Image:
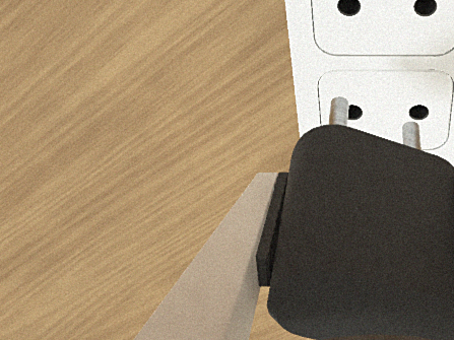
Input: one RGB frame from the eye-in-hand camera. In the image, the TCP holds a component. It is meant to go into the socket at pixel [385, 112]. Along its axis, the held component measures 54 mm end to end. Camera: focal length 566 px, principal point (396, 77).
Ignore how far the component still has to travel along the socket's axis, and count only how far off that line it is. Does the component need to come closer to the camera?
No.

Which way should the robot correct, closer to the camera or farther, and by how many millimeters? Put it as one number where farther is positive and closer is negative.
+14.9 mm

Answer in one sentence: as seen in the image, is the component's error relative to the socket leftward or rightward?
Its error is leftward.

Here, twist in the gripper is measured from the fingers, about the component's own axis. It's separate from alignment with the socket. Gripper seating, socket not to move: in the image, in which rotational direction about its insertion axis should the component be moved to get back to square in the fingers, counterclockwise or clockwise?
Counterclockwise

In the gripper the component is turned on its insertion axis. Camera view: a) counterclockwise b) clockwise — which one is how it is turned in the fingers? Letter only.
b

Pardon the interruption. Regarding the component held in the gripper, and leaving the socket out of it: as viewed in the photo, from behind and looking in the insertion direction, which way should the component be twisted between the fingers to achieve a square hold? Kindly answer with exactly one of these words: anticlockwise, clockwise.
anticlockwise

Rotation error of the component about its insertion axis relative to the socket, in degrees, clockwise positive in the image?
+24

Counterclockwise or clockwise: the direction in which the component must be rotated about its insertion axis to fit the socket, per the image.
counterclockwise

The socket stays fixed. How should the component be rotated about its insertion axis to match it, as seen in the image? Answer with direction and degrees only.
counterclockwise 24 degrees
